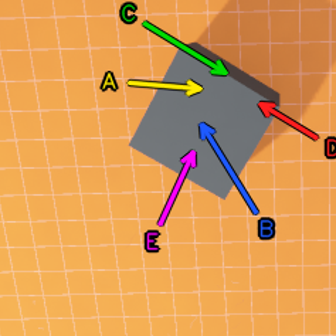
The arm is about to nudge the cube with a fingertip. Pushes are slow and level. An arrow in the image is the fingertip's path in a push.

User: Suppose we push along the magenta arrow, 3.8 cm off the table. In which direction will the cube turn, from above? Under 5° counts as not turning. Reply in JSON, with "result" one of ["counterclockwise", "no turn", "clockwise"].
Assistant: {"result": "no turn"}
